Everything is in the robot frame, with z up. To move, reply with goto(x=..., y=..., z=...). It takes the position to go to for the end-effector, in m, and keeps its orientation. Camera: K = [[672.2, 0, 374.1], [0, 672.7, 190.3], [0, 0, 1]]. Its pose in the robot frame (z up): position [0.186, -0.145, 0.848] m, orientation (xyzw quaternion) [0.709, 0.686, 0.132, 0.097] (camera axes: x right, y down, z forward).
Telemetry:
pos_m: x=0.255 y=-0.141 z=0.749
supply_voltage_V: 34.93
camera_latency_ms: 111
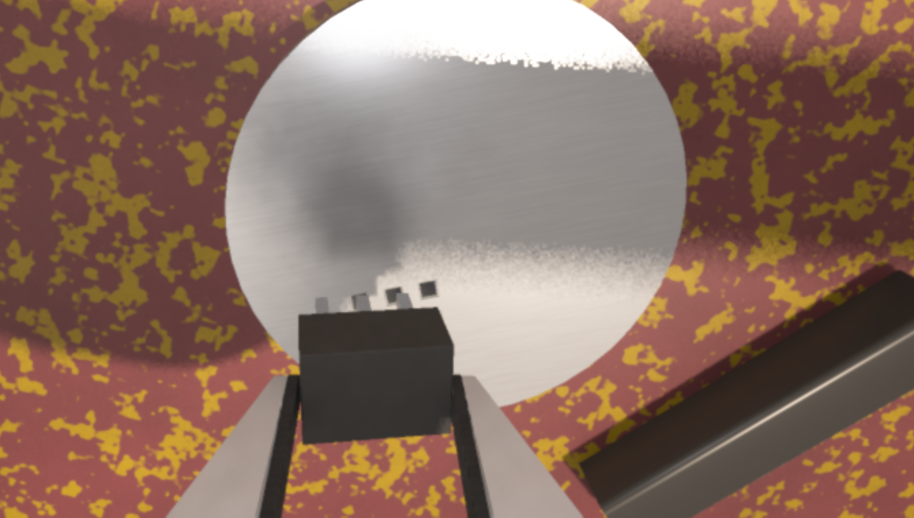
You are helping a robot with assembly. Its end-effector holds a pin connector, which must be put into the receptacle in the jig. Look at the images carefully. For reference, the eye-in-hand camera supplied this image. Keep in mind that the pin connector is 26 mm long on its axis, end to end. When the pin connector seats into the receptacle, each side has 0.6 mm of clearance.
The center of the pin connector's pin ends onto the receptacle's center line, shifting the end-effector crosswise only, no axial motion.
goto(x=0.265, y=-0.132, z=0.749)
